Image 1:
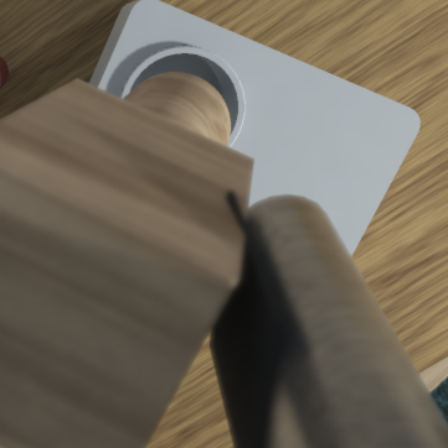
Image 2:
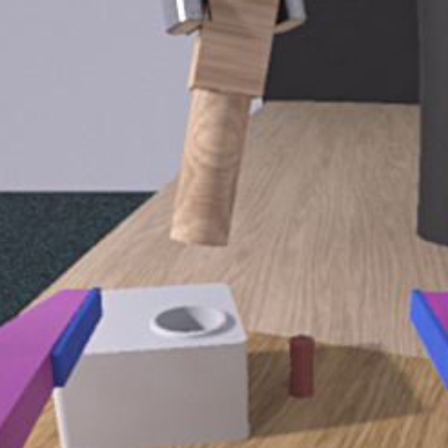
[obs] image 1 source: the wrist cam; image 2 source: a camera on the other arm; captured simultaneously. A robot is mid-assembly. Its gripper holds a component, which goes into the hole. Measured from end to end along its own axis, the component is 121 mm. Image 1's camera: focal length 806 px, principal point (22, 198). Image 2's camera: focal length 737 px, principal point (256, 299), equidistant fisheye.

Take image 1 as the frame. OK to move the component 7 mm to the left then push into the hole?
No. That move goes the wrong way. Tilt the component's tail end 13.9 degrees to the right and 3.1 degrees toward the top of the picture, pivoting on its tip. Move the component 7 mm to the right. Then slide it straight in.
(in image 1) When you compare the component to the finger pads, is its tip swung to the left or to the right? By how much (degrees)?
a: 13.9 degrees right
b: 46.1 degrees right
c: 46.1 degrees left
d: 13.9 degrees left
a
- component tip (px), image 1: (174, 126)
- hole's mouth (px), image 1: (182, 109)
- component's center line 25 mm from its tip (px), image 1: (160, 147)
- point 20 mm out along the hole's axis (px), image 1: (192, 117)
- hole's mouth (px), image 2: (188, 318)
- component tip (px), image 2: (198, 241)
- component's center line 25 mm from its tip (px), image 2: (207, 186)
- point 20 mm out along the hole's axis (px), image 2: (186, 278)
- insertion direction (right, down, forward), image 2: [0.01, 0.93, 0.36]
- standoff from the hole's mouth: 37 mm
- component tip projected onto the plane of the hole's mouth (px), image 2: (201, 315)
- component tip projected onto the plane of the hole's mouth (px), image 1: (157, 109)
